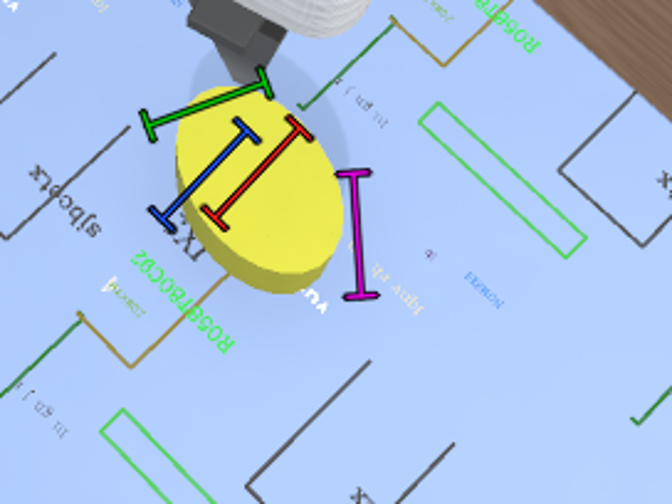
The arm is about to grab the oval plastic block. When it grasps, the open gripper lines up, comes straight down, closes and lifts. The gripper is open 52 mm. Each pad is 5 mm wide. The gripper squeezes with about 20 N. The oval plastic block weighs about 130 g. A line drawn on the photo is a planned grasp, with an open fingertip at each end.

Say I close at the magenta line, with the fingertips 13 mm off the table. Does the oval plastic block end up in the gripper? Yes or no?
No
